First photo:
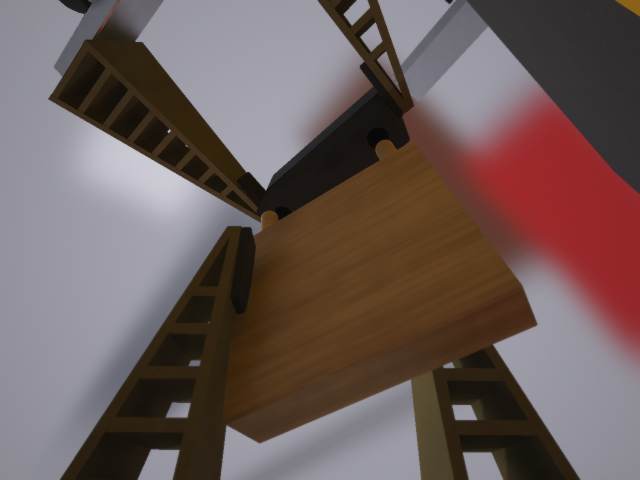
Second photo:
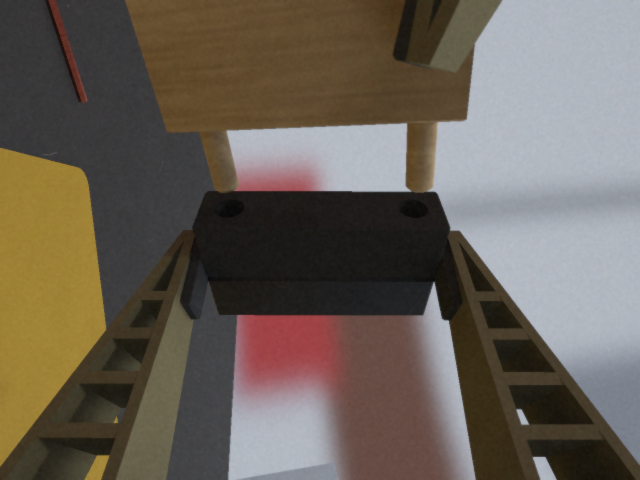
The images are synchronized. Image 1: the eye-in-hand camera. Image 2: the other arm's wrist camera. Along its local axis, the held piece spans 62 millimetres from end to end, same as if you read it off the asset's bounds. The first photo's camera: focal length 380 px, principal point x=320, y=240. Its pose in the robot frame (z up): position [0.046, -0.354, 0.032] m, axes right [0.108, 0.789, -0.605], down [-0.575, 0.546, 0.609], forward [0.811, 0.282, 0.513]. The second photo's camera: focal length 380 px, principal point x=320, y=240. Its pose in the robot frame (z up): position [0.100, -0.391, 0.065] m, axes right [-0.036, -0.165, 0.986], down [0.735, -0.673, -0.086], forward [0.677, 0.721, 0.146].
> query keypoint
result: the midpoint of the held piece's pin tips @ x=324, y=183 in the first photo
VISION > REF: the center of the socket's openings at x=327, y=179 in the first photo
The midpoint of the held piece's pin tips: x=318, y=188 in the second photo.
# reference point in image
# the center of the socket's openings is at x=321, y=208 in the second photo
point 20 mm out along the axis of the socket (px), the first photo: x=321, y=212
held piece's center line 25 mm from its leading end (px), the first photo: x=336, y=235
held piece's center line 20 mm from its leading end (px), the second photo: x=305, y=79
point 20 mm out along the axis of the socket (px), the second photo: x=321, y=117
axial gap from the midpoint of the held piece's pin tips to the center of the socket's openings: 5.9 mm
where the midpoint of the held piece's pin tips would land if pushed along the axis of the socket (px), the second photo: x=318, y=212
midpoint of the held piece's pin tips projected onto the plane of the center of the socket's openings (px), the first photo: x=325, y=175
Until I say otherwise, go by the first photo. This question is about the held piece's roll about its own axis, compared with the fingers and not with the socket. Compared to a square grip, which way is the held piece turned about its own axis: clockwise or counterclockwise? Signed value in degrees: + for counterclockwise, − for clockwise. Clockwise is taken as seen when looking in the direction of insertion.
32.0
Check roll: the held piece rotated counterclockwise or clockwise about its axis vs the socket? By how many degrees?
10.7° clockwise
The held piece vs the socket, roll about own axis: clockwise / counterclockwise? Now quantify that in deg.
10.7° clockwise
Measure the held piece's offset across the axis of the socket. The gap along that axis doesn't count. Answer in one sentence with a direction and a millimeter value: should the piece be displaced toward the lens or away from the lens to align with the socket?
It should be displaced 1.3 mm away from the lens.
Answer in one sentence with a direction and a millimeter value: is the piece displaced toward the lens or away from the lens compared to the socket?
It is displaced 1.3 mm toward the lens.
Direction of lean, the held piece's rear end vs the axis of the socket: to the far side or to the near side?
far side
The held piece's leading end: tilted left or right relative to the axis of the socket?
left
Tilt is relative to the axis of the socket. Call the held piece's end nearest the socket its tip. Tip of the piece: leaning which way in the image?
Left
